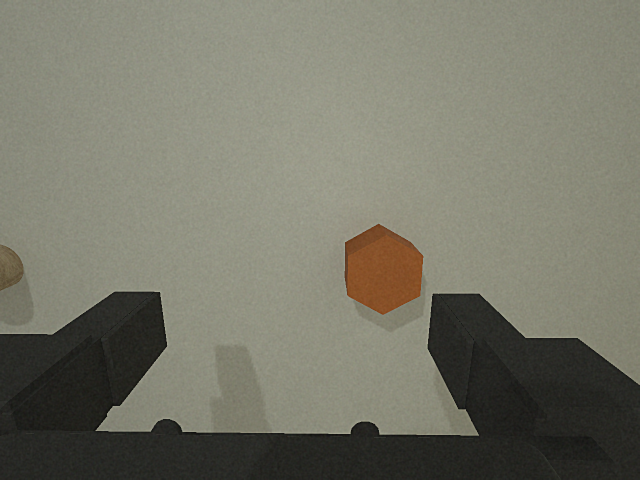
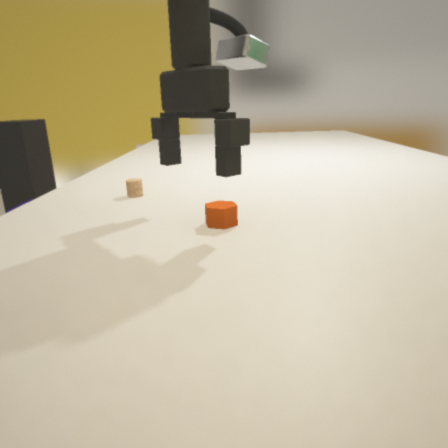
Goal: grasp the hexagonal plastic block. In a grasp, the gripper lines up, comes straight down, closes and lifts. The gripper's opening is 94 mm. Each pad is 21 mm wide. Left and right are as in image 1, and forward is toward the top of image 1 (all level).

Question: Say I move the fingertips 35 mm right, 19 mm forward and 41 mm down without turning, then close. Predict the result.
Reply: It's held firmly, and lifts cleanly.

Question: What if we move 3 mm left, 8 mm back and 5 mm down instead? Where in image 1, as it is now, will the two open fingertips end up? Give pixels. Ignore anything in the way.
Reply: (164, 332) and (415, 334)

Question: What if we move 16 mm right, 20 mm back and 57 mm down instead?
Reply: (247, 300) and (424, 301)

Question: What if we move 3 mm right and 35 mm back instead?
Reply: (182, 400) and (428, 403)

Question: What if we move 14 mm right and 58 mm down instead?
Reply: (242, 265) and (424, 266)

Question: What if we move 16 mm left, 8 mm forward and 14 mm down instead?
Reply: (136, 281) and (378, 283)

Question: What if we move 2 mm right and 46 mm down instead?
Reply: (211, 273) and (405, 274)
